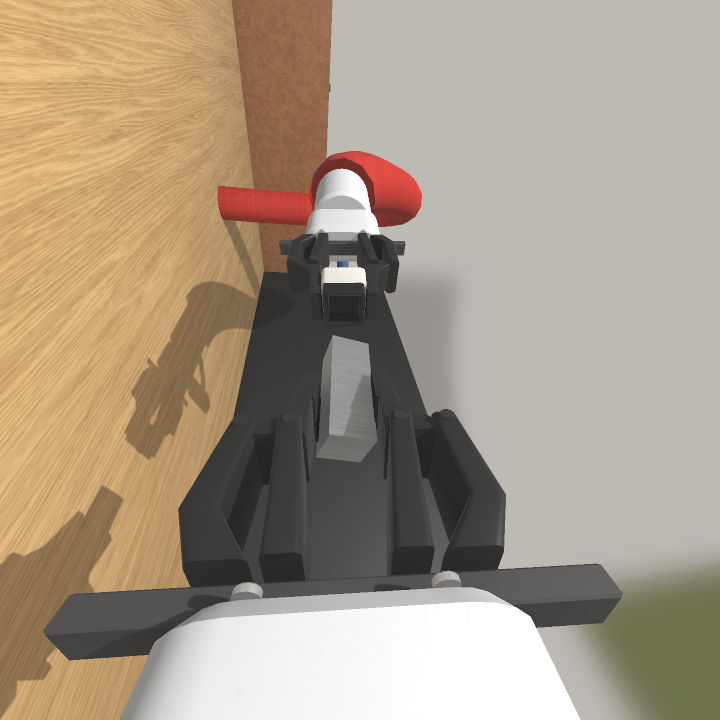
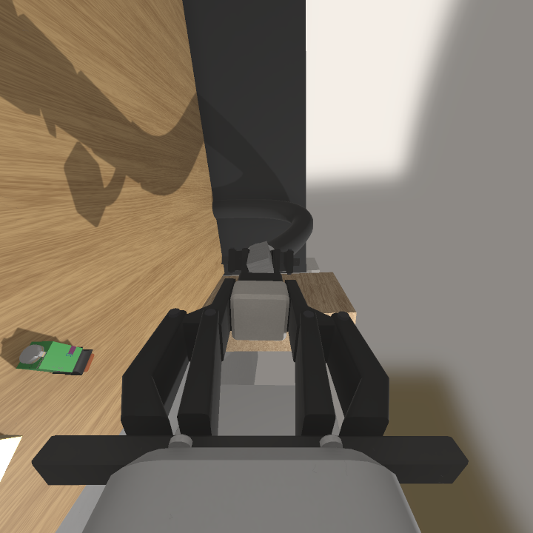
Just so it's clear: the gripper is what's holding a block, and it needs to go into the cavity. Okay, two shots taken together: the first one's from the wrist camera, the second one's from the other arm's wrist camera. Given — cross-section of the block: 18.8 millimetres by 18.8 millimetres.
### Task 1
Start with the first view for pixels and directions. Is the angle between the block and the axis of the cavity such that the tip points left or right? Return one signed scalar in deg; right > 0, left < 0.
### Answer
0
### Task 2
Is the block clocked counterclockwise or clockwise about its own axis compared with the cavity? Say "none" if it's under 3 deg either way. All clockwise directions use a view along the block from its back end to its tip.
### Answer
Clockwise
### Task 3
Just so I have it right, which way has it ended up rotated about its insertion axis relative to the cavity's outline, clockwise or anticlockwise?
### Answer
Clockwise
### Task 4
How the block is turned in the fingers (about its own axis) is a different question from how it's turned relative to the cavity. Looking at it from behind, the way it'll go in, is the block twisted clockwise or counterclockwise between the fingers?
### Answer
clockwise
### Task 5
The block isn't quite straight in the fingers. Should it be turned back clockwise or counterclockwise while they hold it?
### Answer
It should be turned back counterclockwise, 19 degrees.
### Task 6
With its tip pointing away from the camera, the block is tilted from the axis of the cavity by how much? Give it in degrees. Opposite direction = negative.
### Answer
2
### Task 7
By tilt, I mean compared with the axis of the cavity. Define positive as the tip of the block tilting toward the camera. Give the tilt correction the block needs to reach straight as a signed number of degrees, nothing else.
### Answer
2
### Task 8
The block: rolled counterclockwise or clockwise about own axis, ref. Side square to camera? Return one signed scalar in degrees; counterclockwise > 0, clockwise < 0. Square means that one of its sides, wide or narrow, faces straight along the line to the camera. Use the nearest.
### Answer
-18
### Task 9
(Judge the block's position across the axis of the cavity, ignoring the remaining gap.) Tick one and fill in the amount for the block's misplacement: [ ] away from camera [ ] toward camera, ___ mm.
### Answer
Toward camera, 5.7 mm
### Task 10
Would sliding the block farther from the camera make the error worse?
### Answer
No
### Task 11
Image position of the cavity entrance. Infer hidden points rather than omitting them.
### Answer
(344, 310)
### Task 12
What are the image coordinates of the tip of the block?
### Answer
(345, 352)
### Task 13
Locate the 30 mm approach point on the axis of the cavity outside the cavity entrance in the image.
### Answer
(344, 343)
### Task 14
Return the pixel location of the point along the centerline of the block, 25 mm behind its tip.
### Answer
(345, 390)
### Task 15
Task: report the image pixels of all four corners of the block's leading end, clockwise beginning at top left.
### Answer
(332, 335), (368, 343), (355, 367), (322, 360)
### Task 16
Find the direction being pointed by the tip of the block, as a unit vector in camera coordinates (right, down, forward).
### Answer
[-0.04, -0.72, 0.70]
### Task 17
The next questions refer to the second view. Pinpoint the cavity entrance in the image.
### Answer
(260, 291)
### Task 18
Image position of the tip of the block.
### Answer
(260, 271)
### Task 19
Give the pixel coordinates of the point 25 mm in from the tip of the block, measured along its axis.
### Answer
(260, 261)
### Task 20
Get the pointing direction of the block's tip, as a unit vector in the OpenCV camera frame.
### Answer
[0.02, 0.37, -0.93]
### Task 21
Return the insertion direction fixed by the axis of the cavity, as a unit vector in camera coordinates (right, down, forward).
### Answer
[0.01, 0.40, -0.91]
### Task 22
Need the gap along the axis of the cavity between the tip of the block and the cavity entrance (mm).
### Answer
42.1
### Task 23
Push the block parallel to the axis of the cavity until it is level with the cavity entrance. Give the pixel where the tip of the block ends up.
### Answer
(260, 299)
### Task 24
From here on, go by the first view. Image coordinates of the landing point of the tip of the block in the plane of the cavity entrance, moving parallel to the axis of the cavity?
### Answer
(344, 303)
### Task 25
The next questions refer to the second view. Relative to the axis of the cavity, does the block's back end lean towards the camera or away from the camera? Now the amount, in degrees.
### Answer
2 deg away
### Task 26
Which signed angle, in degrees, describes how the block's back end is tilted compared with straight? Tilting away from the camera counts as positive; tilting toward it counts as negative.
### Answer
+2°
